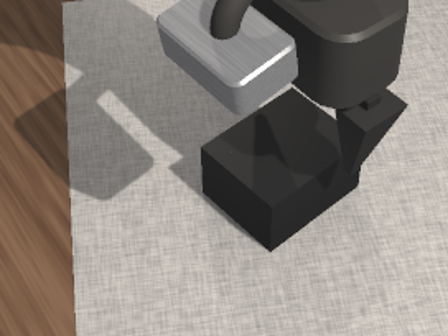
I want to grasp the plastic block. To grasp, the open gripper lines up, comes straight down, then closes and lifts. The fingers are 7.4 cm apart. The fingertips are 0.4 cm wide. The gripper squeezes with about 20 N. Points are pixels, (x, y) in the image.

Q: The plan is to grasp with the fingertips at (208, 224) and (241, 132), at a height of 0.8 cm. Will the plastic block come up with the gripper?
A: No.
